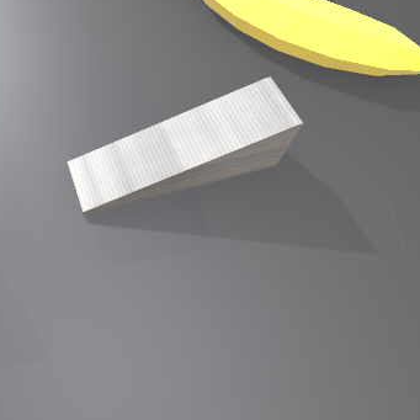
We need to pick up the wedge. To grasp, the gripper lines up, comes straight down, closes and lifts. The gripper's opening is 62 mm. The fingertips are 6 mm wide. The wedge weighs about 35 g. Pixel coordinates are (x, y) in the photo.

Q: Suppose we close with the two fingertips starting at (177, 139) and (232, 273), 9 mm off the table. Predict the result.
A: A finger hits the wedge on the way in.
